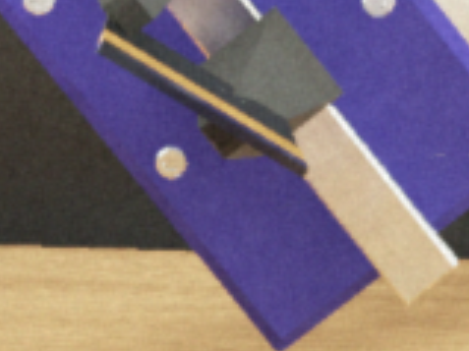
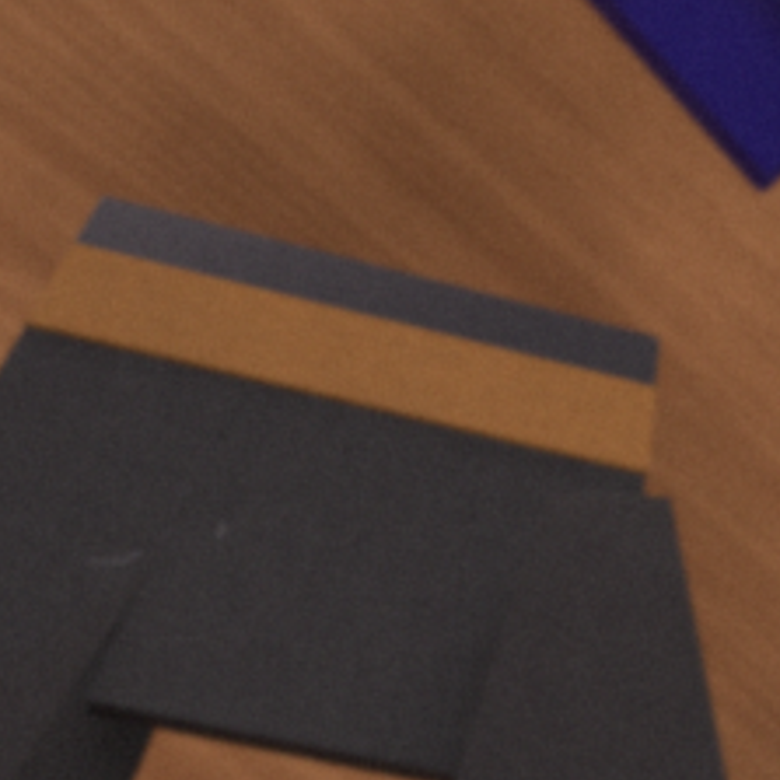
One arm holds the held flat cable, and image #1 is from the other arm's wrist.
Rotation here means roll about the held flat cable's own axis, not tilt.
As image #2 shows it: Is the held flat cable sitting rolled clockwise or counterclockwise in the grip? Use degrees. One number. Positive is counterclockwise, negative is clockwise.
-19
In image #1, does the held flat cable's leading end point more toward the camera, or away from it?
Toward
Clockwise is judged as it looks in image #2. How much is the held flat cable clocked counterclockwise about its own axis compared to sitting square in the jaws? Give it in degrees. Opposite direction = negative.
-19
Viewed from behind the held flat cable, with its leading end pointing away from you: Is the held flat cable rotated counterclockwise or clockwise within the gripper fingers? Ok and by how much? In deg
Clockwise, 19 deg
